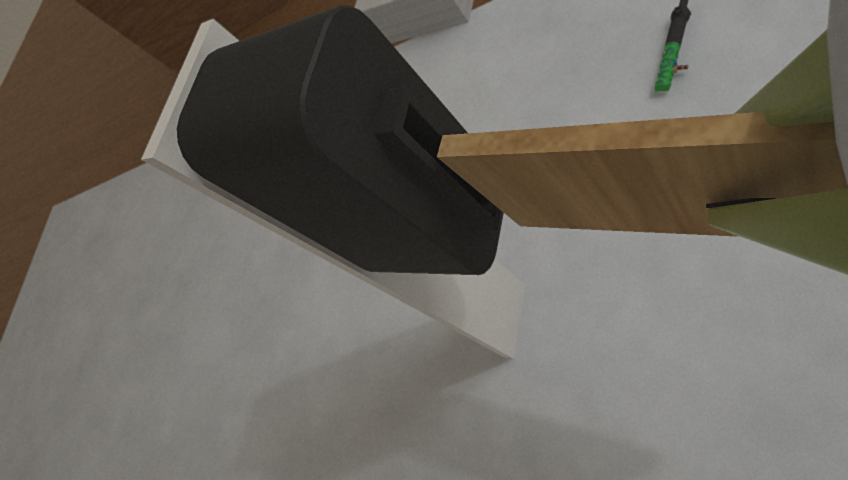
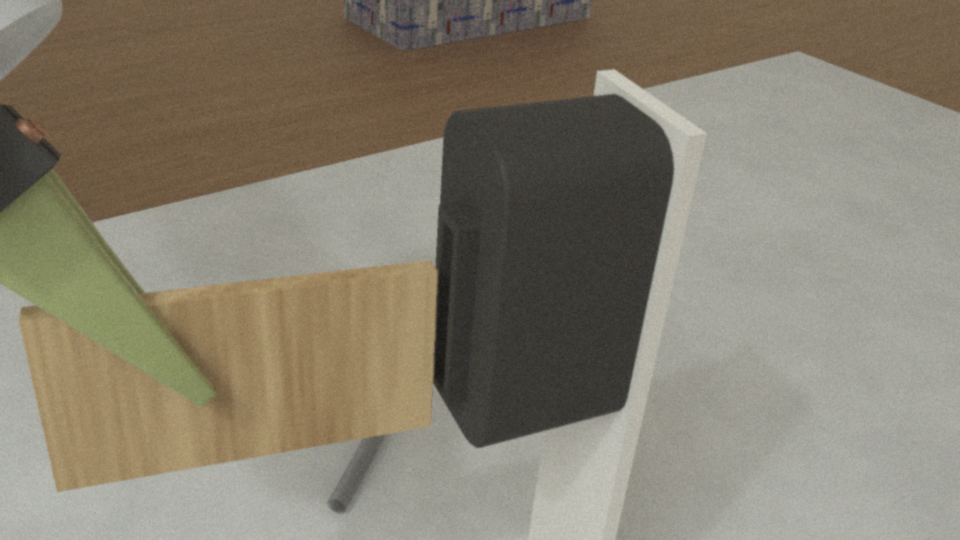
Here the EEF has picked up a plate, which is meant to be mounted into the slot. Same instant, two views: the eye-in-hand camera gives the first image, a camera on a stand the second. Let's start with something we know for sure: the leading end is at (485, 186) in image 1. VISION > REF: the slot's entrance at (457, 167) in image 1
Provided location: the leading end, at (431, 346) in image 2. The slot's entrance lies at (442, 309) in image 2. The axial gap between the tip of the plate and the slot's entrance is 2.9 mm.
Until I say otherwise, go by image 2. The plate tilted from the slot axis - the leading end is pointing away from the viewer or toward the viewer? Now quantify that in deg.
Toward, 3 degrees
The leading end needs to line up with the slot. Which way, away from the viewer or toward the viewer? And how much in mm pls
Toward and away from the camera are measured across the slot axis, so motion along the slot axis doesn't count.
Toward, 7 mm
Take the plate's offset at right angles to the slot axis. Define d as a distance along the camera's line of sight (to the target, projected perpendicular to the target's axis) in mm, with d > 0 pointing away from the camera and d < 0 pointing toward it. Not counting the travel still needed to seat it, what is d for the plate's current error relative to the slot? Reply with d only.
7
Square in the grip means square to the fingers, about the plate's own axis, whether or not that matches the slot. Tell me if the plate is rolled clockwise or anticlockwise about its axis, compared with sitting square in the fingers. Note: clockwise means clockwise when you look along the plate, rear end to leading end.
Clockwise
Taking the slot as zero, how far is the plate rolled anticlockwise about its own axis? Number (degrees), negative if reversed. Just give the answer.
+4
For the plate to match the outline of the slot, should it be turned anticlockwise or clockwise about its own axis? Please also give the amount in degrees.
Clockwise, 4 degrees
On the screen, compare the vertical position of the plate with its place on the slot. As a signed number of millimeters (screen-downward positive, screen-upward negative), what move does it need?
-9 mm
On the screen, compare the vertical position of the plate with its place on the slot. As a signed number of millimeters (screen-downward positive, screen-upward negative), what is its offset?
+9 mm
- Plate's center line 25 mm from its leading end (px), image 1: (566, 186)
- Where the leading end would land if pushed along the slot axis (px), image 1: (476, 186)
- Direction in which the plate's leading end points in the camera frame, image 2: [0.94, -0.11, 0.32]
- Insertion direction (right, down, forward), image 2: [0.91, -0.17, 0.37]
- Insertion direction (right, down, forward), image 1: [-0.82, 0.01, 0.57]
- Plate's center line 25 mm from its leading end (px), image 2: (340, 359)
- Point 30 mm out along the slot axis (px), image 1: (561, 157)
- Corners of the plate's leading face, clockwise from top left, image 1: (442, 135), (523, 208), (519, 226), (436, 157)
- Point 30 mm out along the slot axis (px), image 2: (334, 331)
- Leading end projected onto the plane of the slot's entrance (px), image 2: (441, 344)
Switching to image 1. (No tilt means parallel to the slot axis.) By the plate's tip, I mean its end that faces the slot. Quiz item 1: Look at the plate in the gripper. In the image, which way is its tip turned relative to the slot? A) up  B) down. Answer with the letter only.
A
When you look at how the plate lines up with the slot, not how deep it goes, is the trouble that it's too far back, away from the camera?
Yes
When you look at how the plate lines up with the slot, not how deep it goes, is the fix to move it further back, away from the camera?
No
